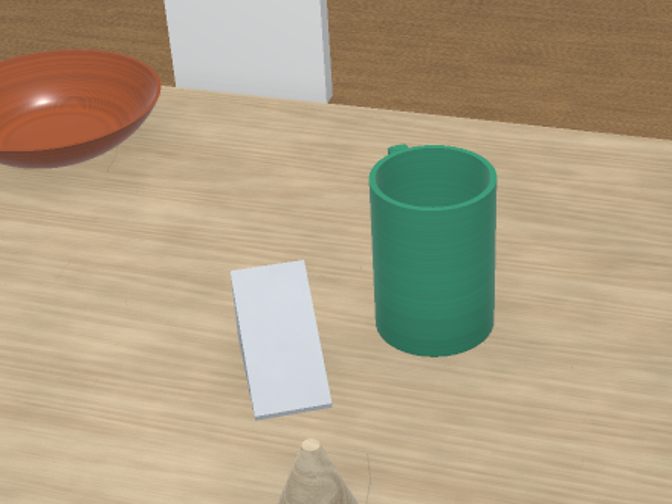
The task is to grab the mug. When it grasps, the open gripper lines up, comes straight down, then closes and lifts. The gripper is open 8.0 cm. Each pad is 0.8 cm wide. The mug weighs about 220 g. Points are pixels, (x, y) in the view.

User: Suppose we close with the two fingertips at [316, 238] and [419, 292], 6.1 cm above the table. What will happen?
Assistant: A finger catches its edge, and pushes it aside.
